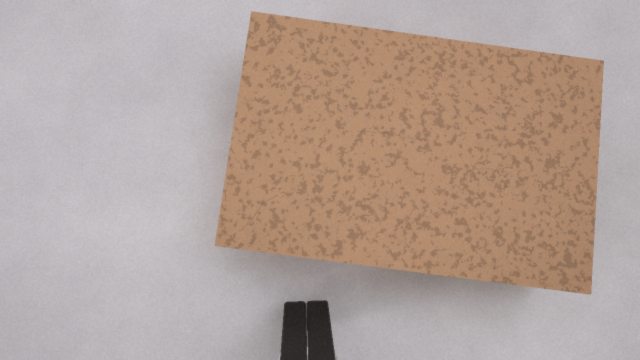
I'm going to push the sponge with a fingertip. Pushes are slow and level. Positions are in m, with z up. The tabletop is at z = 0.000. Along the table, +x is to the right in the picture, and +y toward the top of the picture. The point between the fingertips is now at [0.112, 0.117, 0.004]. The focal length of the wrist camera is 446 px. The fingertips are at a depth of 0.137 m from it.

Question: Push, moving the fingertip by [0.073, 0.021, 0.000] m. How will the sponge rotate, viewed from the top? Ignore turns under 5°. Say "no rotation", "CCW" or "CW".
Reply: CCW
